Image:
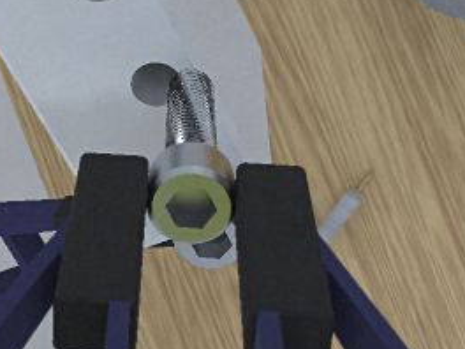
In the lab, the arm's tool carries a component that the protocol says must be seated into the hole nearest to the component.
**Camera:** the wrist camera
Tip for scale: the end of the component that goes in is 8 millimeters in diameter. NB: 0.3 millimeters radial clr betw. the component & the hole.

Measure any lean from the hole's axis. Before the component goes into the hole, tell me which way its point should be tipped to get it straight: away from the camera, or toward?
Toward

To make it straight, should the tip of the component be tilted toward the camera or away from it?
The tip should be tilted 6° toward the camera.

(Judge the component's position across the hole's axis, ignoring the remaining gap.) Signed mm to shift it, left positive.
5.9 mm

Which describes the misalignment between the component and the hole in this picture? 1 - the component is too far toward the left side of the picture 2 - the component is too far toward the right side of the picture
2

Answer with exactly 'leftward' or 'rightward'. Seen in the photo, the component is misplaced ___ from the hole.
rightward
